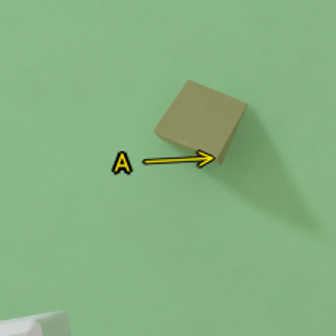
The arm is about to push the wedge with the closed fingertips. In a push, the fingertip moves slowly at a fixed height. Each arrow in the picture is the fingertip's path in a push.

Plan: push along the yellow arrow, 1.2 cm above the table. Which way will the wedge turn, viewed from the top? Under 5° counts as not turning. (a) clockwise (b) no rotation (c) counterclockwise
c
